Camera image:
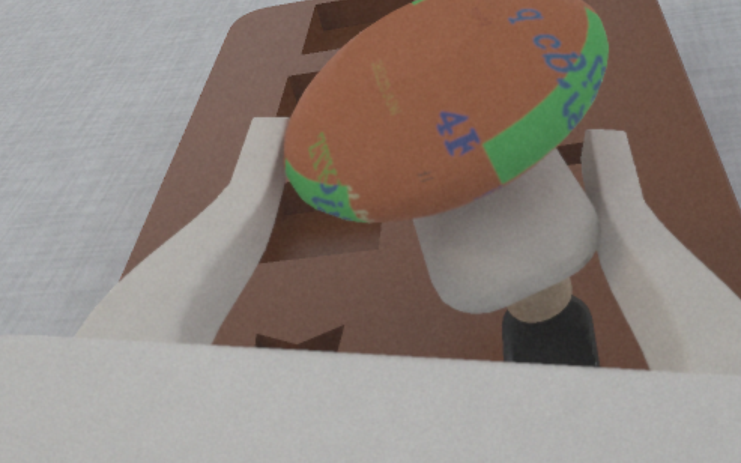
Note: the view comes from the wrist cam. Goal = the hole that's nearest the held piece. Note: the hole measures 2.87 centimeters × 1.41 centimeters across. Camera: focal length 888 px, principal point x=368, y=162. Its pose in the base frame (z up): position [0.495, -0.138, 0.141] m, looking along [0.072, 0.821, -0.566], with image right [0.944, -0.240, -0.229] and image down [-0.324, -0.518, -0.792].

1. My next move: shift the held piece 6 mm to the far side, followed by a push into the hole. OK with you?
Not yet. That move goes the wrong way. Swing the held piece's top 13° right and 2° to the near side, pivoting on its lower end. Roll it 14° clockwise, as seen from its top. Shift the held piece 6 mm to the near side. Then guide it straight in.
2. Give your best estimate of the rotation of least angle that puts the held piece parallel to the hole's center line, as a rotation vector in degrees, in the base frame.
[6, 12, 0]
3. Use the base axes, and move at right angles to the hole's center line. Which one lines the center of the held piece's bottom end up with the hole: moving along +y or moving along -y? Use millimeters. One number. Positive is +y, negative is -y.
-6
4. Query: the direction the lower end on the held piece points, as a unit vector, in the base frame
[0.21, -0.10, -0.97]
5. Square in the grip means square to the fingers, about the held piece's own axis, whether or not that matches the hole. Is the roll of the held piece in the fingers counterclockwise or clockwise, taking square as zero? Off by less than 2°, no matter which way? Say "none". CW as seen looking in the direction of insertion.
Counterclockwise
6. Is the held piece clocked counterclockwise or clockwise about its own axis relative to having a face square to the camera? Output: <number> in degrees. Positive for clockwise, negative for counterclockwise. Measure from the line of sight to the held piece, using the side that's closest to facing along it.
+1
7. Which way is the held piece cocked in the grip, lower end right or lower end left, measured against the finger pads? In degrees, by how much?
Right, 26°
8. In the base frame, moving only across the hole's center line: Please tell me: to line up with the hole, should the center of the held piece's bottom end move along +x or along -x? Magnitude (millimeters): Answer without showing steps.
-x, 1 mm
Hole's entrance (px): x=550, y=355
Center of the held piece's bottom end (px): x=527, y=270
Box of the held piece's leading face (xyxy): [488, 225, 572, 322]
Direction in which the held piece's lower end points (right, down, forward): [0.44, 0.75, 0.49]
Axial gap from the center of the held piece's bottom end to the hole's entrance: 13 mm
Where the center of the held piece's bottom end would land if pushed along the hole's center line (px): x=537, y=328
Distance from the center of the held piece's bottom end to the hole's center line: 6 mm
